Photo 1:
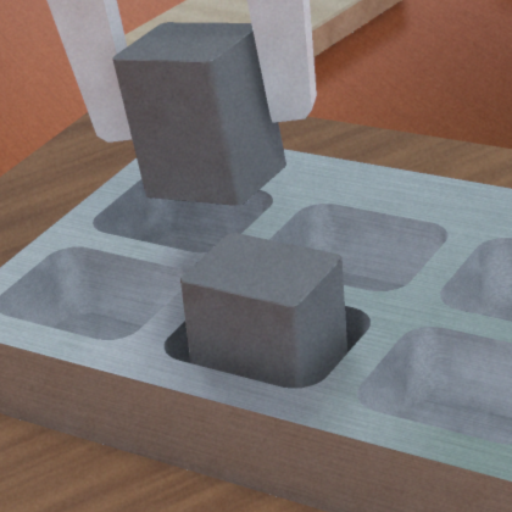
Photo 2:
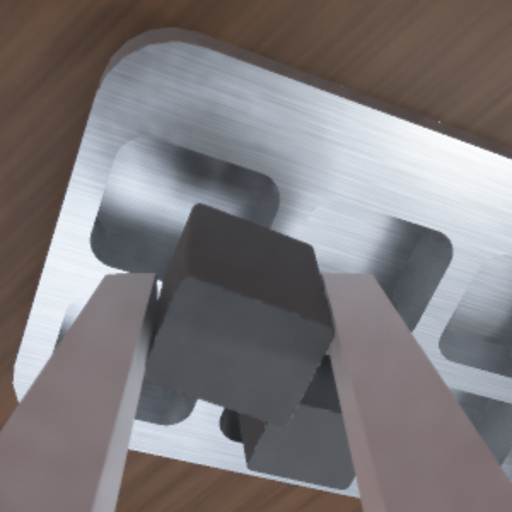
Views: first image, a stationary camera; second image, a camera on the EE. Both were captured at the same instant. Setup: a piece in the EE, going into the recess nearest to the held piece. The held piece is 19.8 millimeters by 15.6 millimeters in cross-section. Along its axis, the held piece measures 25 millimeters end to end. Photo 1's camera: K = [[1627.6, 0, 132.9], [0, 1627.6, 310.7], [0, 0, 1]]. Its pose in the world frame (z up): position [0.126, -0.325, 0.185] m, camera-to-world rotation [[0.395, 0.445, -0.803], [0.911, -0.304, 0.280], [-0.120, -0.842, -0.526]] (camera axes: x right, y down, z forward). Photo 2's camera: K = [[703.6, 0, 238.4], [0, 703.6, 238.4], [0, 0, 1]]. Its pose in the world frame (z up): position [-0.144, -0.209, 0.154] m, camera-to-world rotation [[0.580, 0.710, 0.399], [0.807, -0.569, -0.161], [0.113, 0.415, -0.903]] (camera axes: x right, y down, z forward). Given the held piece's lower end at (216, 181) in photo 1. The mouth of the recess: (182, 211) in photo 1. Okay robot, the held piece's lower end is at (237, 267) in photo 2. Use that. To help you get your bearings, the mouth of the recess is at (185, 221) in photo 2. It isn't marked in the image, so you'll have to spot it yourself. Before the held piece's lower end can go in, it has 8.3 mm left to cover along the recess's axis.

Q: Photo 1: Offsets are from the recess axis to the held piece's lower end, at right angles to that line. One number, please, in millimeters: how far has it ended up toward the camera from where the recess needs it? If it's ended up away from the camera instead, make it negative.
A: +6.2 mm
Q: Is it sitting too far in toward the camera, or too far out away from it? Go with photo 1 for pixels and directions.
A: Too far in toward the camera
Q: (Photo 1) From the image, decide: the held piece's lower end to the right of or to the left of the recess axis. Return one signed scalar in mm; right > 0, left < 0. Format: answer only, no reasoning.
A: 6.2
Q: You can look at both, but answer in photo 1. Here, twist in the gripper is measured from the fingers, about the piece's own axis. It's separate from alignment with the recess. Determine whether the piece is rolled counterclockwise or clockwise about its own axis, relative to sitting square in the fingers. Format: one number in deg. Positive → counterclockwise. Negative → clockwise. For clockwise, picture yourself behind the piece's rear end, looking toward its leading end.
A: -22
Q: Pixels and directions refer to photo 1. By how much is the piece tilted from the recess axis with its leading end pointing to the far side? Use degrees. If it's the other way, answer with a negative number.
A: -4
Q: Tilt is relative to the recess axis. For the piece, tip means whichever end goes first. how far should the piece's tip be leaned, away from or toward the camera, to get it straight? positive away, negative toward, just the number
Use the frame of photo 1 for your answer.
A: +4°
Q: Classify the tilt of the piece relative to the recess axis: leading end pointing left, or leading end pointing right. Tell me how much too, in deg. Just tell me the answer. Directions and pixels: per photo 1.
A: 6° right
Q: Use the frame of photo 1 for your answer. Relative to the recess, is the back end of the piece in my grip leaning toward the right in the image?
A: No
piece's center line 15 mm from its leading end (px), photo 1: (198, 98)
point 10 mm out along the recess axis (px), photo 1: (176, 159)
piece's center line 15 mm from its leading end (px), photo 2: (237, 314)
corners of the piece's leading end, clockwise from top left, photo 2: (195, 200), (316, 246), (276, 329), (159, 288)
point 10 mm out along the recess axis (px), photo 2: (188, 247)
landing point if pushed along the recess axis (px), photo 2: (231, 244)
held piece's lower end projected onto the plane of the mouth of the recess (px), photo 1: (220, 224)
